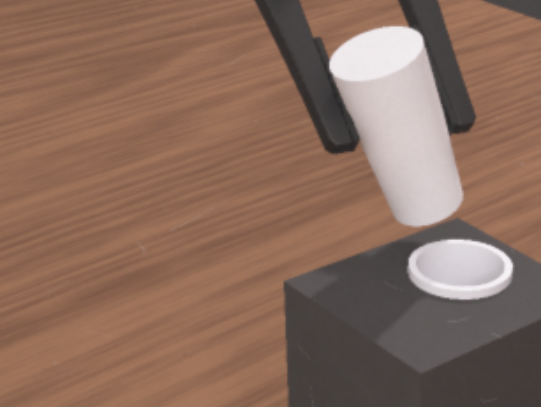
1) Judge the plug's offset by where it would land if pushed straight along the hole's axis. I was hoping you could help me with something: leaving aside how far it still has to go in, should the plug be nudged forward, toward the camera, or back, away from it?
forward
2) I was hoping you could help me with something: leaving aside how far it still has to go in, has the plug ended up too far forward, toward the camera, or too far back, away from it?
back
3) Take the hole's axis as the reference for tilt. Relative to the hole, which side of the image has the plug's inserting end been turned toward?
Right
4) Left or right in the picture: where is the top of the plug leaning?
Left
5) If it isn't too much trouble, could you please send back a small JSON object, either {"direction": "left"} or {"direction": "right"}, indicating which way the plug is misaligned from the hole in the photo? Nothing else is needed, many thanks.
{"direction": "left"}
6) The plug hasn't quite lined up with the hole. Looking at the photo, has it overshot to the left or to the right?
It has overshot to the left.
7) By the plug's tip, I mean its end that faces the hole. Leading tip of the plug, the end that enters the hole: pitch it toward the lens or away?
Toward the lens
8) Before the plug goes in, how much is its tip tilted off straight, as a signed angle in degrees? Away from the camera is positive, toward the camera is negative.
+11°
